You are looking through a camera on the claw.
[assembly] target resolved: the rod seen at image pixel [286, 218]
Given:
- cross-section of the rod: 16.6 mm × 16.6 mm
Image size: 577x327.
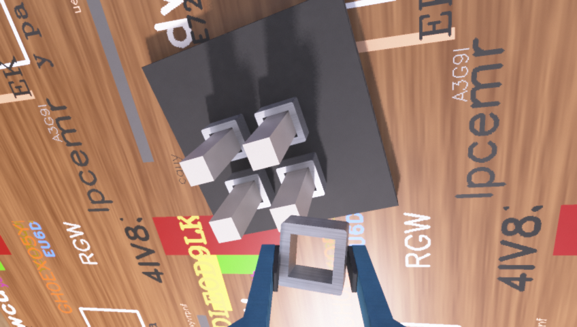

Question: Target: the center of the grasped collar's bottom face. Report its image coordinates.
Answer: x=317, y=247
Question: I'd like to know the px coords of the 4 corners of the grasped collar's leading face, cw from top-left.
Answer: x=289, y=214, x=349, y=221, x=345, y=281, x=286, y=272
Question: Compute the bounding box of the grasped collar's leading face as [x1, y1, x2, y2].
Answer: [286, 214, 349, 281]
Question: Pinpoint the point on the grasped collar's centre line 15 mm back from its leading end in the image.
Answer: x=311, y=258
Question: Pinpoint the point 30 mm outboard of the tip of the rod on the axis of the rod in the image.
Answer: x=275, y=249
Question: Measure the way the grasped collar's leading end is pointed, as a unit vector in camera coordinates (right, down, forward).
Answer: [0.25, -0.07, 0.97]
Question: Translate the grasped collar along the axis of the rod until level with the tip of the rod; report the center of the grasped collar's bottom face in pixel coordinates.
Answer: x=325, y=204
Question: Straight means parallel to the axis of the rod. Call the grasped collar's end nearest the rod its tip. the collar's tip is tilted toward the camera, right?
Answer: no
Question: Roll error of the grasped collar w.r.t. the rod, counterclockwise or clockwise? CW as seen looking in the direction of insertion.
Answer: clockwise
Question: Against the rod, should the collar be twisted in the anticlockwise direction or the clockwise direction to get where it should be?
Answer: anticlockwise
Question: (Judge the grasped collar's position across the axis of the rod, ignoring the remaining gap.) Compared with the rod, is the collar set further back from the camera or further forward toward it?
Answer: Further forward
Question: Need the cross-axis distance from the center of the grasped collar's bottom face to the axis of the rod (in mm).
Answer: 26.0 mm
